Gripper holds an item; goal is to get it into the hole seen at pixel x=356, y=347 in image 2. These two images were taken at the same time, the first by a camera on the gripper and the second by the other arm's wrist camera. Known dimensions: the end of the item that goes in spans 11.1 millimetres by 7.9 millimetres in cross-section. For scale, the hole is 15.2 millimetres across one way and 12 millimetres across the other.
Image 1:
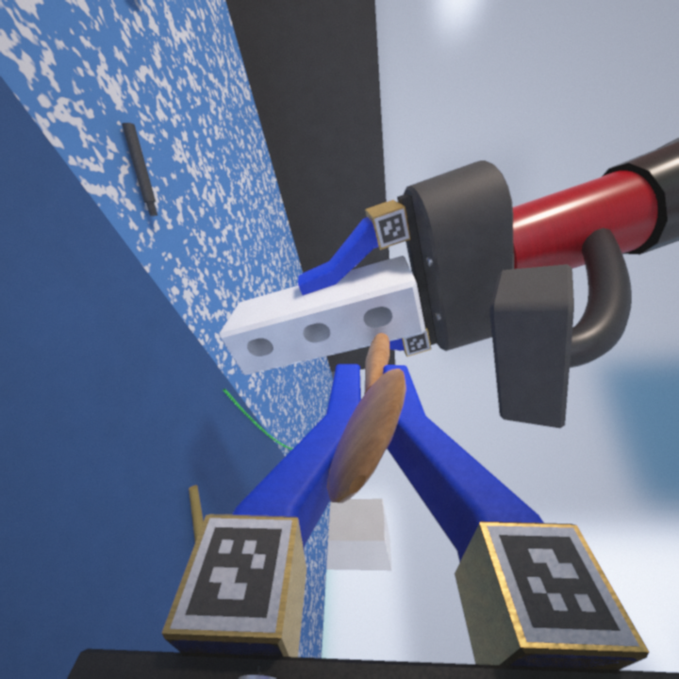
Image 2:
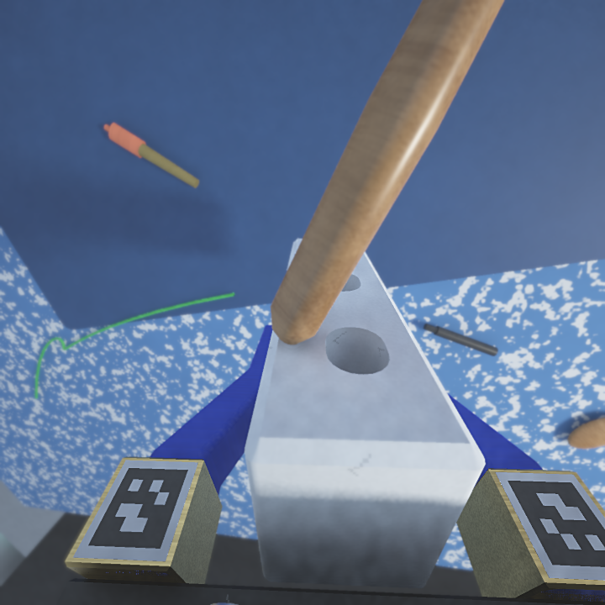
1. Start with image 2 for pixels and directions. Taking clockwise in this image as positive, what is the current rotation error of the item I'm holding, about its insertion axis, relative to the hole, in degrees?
-41.6°
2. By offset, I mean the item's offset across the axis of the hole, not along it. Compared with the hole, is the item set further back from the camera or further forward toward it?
Further back
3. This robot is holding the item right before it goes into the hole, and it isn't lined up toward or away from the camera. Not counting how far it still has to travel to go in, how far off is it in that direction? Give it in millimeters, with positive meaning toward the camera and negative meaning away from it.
-2 mm
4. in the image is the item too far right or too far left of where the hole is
too far left
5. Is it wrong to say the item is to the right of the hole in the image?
Yes
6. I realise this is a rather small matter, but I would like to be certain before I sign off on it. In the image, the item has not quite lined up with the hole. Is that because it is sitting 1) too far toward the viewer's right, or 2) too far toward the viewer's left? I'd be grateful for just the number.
2
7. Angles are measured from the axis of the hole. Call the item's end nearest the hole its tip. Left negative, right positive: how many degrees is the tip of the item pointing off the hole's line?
-25.1°
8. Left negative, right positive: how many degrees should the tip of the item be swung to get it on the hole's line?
25.1°
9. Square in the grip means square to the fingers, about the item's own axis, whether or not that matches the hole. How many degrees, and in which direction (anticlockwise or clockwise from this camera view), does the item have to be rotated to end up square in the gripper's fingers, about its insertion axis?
32.9°, anticlockwise
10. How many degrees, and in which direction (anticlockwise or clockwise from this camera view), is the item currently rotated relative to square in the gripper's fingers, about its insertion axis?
32.9°, clockwise
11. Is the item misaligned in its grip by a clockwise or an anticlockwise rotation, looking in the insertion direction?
Clockwise
